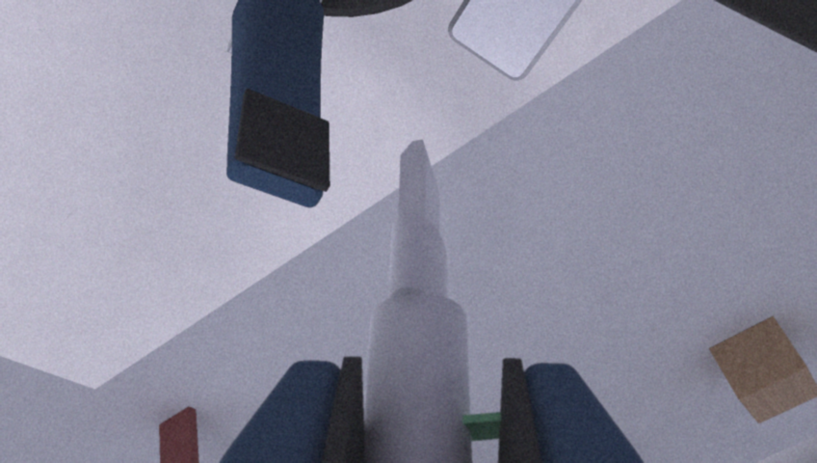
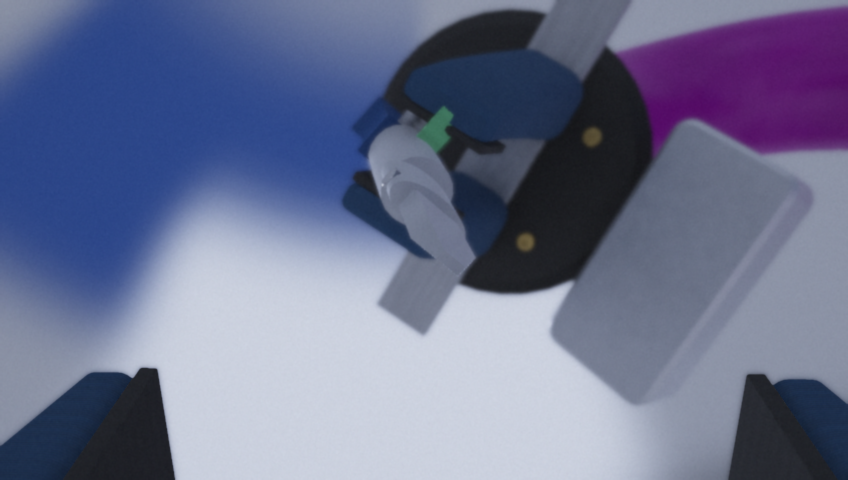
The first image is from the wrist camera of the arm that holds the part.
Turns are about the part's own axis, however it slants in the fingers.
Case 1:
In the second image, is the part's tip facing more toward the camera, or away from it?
toward
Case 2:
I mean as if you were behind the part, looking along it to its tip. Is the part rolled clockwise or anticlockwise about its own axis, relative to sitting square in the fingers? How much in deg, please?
anticlockwise, 13 deg
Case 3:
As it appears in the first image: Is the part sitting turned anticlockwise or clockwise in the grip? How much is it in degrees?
anticlockwise, 13 deg
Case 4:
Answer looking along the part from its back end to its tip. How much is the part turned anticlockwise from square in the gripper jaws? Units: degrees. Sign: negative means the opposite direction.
+13
